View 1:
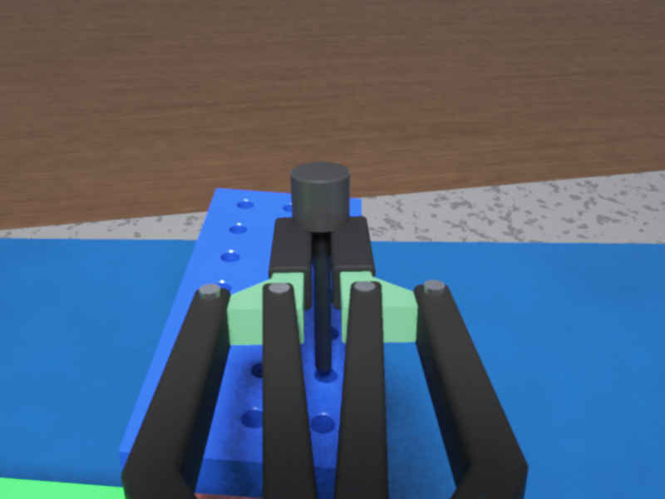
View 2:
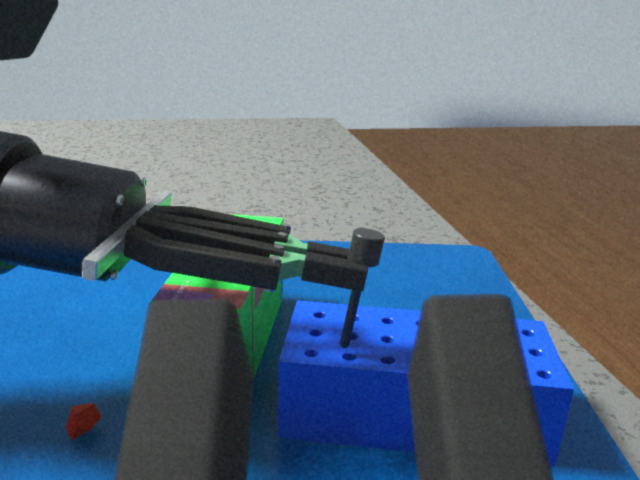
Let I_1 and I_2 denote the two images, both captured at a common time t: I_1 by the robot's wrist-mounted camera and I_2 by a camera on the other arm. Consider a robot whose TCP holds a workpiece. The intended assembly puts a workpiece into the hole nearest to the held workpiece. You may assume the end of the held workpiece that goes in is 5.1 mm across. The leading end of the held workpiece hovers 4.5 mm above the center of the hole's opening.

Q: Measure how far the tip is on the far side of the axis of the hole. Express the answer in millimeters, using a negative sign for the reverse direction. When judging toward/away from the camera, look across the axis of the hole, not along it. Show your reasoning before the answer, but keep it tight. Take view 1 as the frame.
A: View 1: tip at (323, 370), hole at (326, 374)
View 2: tip at (343, 347), hole at (349, 356)
Let g be the gap along the axis, d the offset away from view 1's camera, and s the offset to the right in view 1
s ≈ -0.9 mm
In view 1 it looks 1.0 mm out along the axis: 0.72 g + 0.7 d = 1.0
In view 2 it looks -3.1 mm across the axis (right is positive): 1.0 d - 0.03 s = -3.1
Solving: g = 4.4 mm, d = -3.1 mm
Answer: -3.1

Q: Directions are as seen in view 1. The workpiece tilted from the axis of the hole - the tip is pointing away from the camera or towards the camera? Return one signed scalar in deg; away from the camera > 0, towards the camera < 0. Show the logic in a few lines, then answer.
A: If it were straight, the workpiece would be seen about 46° from end-on
It's seen about 54° from end-on
Its top leans 54 - 46 = 8° away from the camera, so its tip points towards the camera
Answer: -8

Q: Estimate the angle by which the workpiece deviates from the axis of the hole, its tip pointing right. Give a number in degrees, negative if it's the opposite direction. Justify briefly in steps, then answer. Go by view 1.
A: Tip at (323, 370)
50 mm back along its center line: (320, 218)
If it were straight, that would be at (333, 231)
The difference has a component of 14.1 px left
At about 3.75 px/mm, that's 14.1 / 3.75 = 3.8 mm
Its top leans asin(3.8 / 50) = 4° that way, so its tip points right
Answer: +4

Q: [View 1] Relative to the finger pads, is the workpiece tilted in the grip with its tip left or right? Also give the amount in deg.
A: 0°

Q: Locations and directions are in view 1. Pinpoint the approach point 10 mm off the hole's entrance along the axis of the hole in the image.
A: (327, 349)

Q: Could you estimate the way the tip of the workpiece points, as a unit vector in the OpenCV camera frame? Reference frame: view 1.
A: [0.01, 0.90, 0.44]

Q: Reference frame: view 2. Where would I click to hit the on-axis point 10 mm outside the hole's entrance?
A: (350, 339)

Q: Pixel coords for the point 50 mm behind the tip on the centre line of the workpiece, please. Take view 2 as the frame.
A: (363, 259)

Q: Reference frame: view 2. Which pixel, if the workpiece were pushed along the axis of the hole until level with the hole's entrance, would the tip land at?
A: (343, 354)

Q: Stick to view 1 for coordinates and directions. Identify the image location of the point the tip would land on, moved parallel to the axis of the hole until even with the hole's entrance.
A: (322, 381)
